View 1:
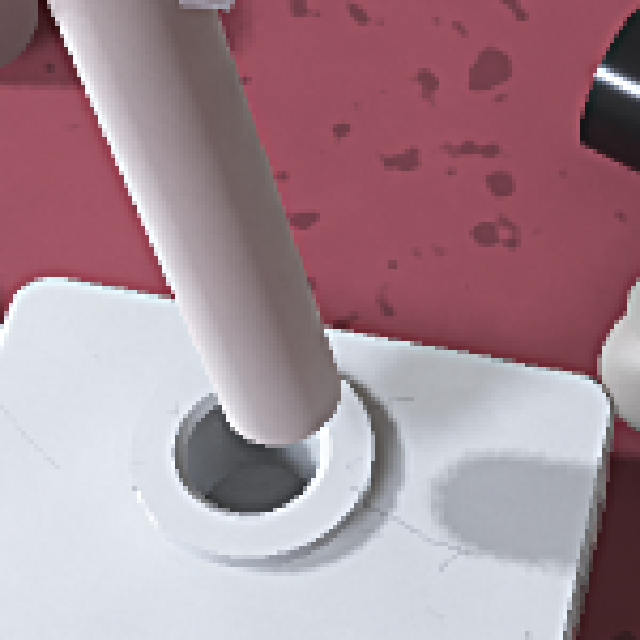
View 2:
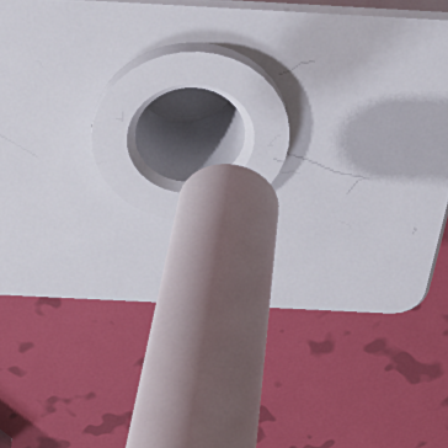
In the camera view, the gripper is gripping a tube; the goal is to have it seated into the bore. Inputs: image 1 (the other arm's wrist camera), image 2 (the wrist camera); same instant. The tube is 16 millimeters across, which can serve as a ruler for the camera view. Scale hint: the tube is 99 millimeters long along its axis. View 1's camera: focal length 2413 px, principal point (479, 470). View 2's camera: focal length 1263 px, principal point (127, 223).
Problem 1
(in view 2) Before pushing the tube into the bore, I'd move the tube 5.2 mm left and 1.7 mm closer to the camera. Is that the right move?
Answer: Not yet. Tilt the tube's rear end 9° right, pivoting on its tip. Then make that move, and slide it straight in.
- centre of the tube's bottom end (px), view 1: (282, 393)
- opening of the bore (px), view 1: (252, 448)
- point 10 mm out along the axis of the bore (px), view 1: (247, 412)
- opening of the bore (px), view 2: (190, 140)
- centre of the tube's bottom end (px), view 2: (228, 206)
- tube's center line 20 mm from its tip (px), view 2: (216, 284)
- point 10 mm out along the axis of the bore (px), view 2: (192, 172)
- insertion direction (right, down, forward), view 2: [0.00, -0.58, 0.82]
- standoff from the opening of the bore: 18.2 mm
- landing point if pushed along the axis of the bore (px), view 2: (221, 145)
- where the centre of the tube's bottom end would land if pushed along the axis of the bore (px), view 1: (288, 460)
